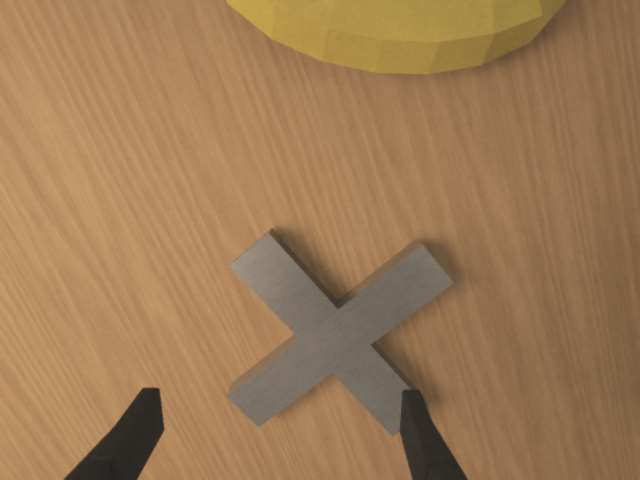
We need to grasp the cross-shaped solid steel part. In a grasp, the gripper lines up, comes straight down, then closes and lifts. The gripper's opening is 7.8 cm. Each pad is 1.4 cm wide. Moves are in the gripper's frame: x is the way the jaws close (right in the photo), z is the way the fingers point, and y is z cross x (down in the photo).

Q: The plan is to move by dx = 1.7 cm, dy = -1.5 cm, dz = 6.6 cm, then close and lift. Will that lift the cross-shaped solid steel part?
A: No.

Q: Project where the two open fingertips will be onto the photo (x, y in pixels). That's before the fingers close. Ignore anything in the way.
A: (251, 289) and (411, 290)
